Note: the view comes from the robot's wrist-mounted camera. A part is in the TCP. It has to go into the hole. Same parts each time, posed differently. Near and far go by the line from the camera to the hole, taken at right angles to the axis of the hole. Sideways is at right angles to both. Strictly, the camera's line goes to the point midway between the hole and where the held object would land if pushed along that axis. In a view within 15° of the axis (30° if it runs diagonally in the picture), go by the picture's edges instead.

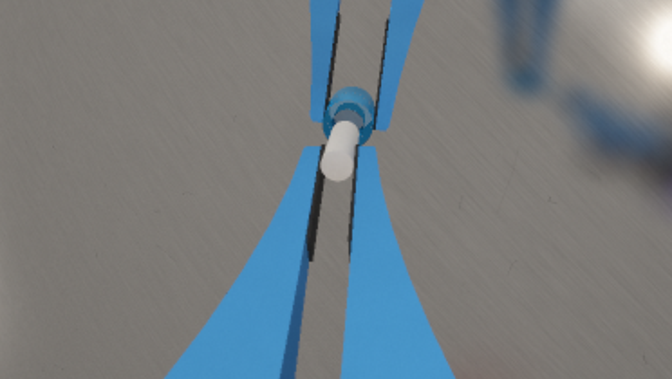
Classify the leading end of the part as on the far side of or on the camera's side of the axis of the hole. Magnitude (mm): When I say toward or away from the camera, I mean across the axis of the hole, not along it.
0 mm

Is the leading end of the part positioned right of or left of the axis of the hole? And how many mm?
0 mm

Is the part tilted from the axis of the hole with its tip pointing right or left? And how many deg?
0°
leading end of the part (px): (345, 134)
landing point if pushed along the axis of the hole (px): (347, 125)

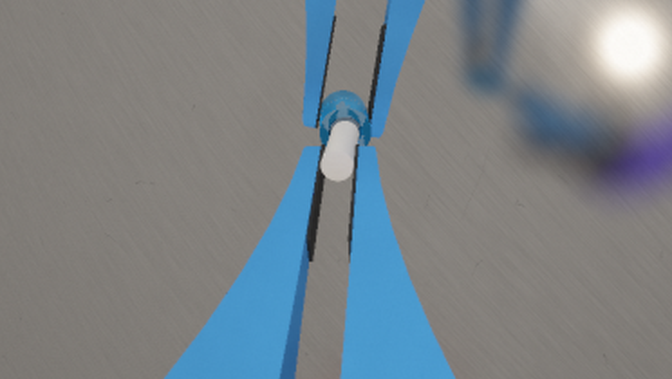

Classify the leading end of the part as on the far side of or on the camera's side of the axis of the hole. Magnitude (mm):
camera's side, 1 mm

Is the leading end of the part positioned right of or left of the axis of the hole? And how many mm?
0 mm

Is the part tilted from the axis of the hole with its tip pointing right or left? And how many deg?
right, 6°
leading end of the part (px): (345, 134)
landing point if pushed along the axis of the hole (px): (344, 128)

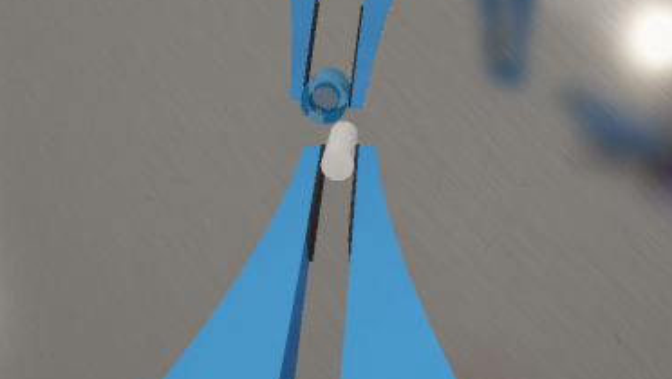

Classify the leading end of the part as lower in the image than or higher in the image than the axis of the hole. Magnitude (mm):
lower, 4 mm

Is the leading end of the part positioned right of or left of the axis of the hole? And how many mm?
right, 9 mm

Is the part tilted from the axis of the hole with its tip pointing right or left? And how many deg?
left, 1°
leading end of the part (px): (344, 134)
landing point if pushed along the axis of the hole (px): (349, 112)

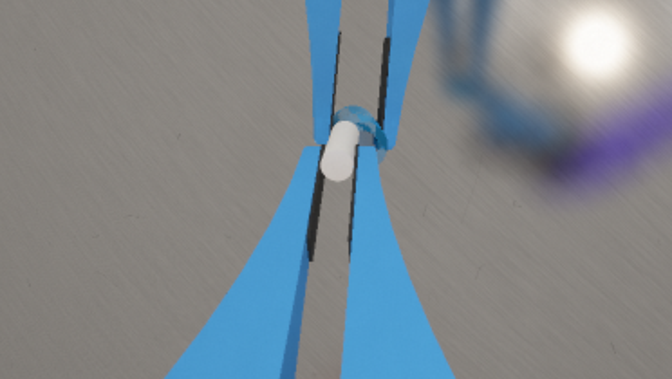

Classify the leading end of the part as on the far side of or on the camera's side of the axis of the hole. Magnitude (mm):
camera's side, 8 mm

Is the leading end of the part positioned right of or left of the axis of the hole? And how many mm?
left, 3 mm

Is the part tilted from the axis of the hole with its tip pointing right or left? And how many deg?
right, 10°
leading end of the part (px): (345, 134)
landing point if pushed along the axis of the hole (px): (343, 129)

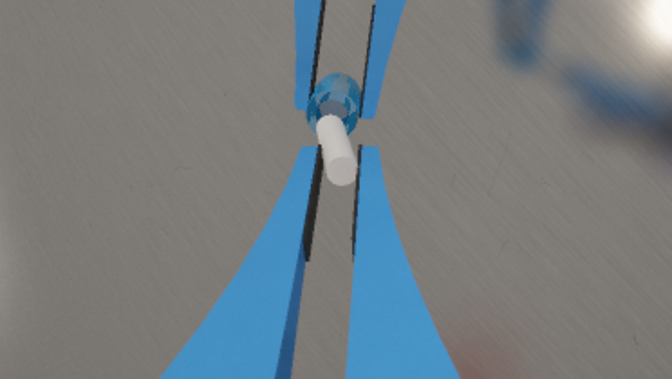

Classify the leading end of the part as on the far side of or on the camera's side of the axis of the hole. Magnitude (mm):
far side, 1 mm

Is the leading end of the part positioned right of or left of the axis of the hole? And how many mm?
right, 1 mm

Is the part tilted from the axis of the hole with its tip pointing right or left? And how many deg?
left, 12°
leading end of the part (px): (330, 127)
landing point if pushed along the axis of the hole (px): (332, 120)

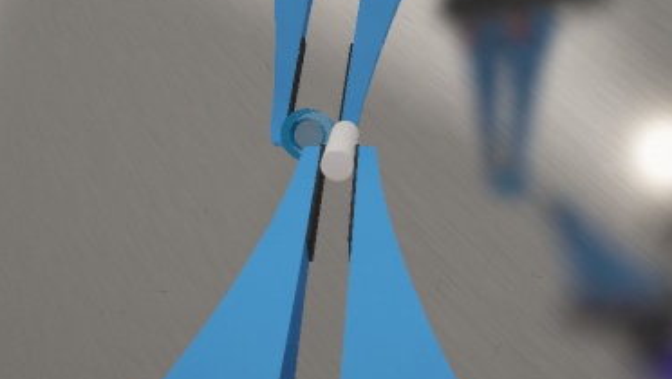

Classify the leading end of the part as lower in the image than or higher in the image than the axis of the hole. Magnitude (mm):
0 mm

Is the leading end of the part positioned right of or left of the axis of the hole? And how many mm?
right, 12 mm

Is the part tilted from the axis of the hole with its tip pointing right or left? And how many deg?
right, 1°
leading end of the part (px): (345, 134)
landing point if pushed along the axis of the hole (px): (345, 134)

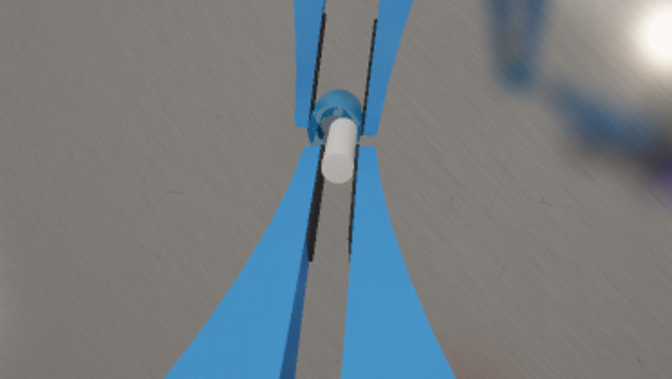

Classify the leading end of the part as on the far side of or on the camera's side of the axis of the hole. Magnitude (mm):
camera's side, 1 mm

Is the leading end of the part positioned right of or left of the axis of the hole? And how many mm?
right, 3 mm

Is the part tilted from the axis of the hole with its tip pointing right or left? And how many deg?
left, 1°
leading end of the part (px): (343, 131)
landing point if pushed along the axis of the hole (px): (343, 130)

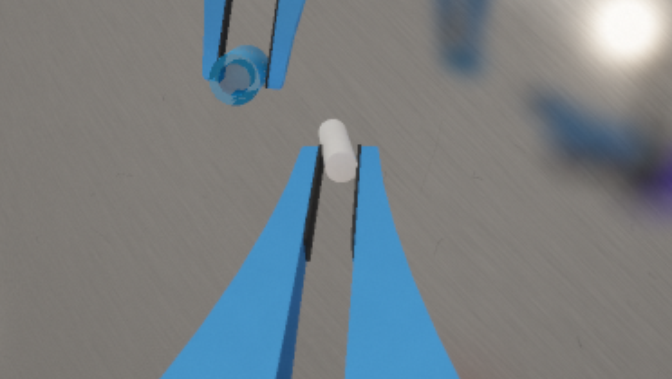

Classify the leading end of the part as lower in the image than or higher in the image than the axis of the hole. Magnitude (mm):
lower, 15 mm

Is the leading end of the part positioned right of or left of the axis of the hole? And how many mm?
right, 32 mm

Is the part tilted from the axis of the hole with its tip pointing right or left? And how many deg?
left, 7°
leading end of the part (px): (332, 132)
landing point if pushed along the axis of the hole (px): (333, 127)
